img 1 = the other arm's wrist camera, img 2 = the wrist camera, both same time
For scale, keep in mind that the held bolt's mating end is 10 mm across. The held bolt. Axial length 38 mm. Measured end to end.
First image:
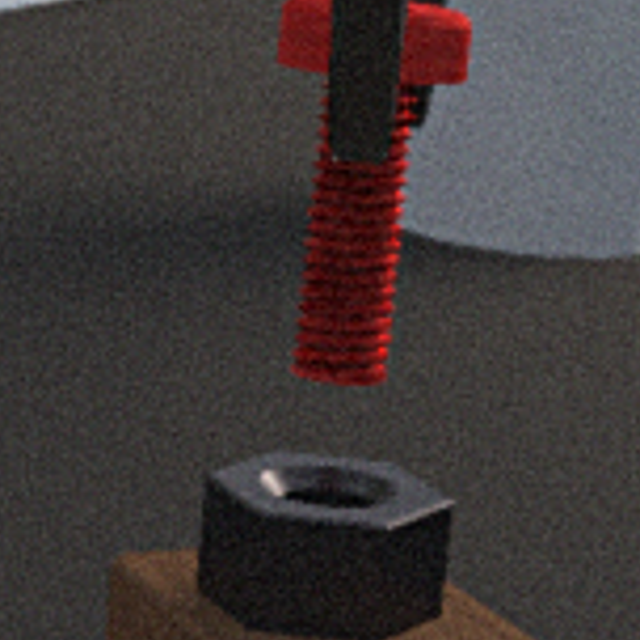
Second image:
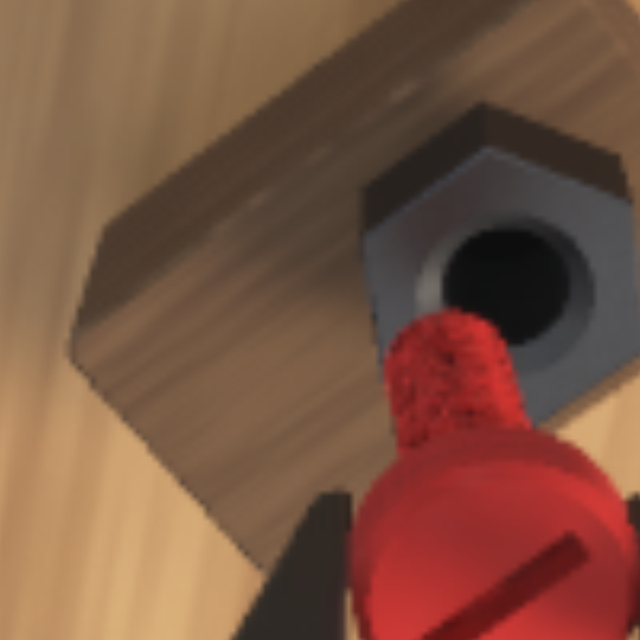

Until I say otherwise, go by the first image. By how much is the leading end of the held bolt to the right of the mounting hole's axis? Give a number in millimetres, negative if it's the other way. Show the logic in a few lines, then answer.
Tip at (337, 376), mounting hole at (329, 486)
Gap along the axis ≈ 13.2 mm
Pushed straight in, it lands at (325, 500)
Its miss has a component of 2.4 px left
Scale that way ≈ 9.69 px/mm
Offset = 2.4 / 9.69 = 0.2 mm
=> -0.2
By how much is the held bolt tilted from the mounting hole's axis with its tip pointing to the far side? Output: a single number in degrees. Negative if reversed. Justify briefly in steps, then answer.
Tip at (337, 376)
20 mm back along its center line: (359, 180)
If it were straight, that would be at (356, 182)
The difference has a component of 2.8 px to the far side
At about 1.98 px/mm, that's 2.8 / 1.98 = 1.4 mm
Its tail end leans asin(1.4 / 20) = 4° that way, so its tip points to the near side
=> -4
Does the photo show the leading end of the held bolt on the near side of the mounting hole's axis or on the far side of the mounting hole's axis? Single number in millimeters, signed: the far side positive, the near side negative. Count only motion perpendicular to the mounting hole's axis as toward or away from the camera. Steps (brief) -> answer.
The first image: tip at (337, 376), mounting hole at (329, 486)
The second image: tip at (446, 367), mounting hole at (506, 296)
Let g be the gap along the axis, d the offset away from the first image's camera, and s the offset to the right in the first image
s ≈ -0.2 mm
In the first image it looks 11.1 mm out along the axis: 0.96 g + 0.29 d = 11.1
In the second image it looks -5.2 mm across the axis (right is positive): 1.0 d + 0.04 s = -5.2
Solving: g = 13.1 mm, d = -5.2 mm
=> -5.2
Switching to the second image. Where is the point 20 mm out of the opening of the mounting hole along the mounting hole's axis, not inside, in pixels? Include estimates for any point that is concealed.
(517, 395)
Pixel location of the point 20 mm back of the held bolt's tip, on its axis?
(473, 480)
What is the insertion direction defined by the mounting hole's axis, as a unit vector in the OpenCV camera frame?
[-0.02, -0.43, 0.90]
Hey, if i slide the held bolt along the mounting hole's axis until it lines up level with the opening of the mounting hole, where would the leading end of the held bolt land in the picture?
(443, 303)
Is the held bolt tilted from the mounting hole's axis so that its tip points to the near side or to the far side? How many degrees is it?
0 deg
